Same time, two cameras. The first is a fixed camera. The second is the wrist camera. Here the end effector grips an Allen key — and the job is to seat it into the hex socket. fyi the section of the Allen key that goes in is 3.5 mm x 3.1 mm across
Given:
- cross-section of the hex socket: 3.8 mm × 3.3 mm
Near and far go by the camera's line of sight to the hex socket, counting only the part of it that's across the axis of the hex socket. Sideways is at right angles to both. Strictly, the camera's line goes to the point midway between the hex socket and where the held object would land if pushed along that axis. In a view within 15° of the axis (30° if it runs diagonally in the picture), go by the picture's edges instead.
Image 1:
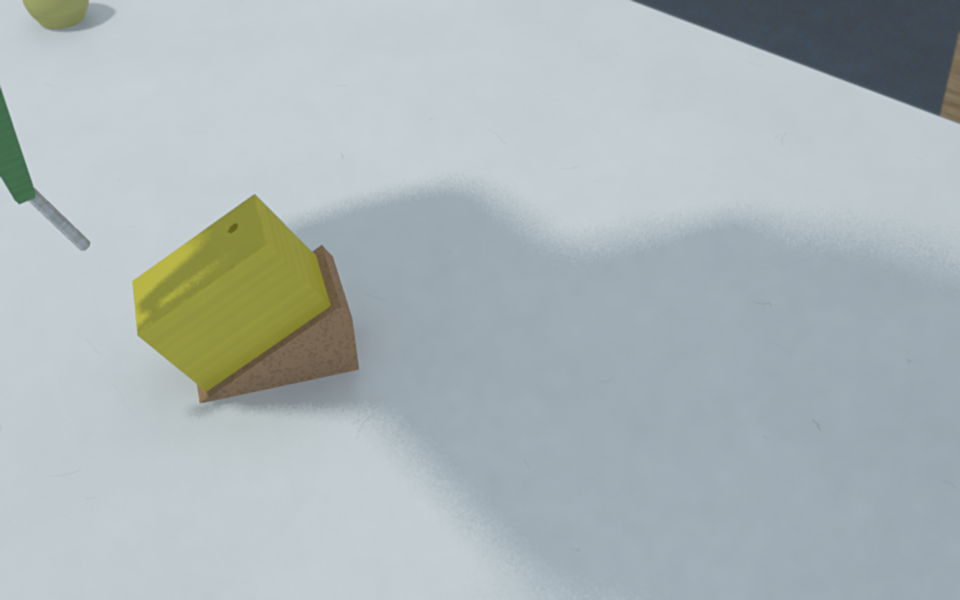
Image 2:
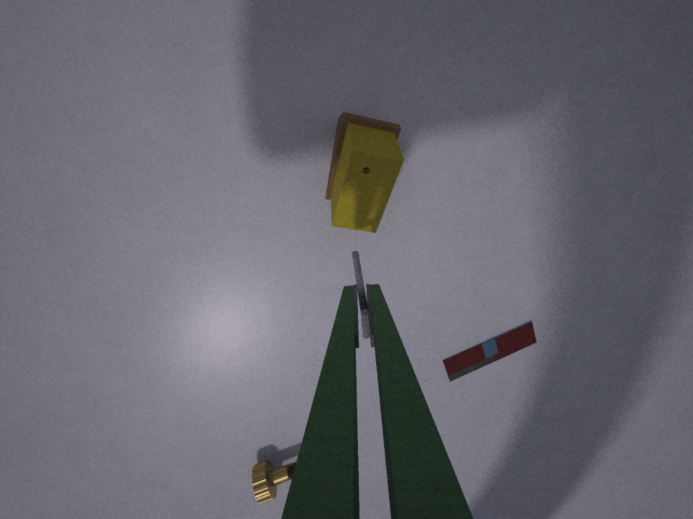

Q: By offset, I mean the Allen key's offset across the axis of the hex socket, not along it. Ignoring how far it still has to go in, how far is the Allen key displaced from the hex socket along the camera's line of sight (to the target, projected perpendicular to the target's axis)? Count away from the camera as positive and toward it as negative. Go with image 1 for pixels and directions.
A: +10 mm

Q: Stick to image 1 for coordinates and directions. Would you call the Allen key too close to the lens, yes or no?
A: No

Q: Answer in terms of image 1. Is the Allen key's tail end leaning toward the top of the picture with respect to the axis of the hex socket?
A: Yes

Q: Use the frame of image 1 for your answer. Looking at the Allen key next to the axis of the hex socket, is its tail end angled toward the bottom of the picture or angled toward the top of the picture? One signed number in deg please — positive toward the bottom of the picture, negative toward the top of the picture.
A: -3

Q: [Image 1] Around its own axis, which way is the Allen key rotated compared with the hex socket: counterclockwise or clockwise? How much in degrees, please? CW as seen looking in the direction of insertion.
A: Unclear from this view: somewhere between 2° counterclockwise and 33° counterclockwise. A closer look or another angle would help.
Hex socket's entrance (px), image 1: [233, 228]
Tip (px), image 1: [86, 246]
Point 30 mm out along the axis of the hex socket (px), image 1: [158, 155]
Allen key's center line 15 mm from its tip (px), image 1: [47, 209]
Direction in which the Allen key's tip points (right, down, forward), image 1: [0.44, 0.61, 0.66]
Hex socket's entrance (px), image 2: [366, 170]
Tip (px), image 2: [355, 253]
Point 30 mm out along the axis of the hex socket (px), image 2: [373, 209]
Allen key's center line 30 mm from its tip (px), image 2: [362, 300]
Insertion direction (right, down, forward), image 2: [-0.06, -0.70, 0.71]
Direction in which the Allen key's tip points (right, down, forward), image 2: [-0.08, -0.66, 0.75]
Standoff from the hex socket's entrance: 22 mm
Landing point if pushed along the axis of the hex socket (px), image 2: [352, 224]
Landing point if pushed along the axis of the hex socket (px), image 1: [143, 295]

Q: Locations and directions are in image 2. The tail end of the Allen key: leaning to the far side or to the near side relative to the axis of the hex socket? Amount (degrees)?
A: Near side, 3°

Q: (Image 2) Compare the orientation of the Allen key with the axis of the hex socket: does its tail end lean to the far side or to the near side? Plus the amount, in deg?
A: Near side, 3°
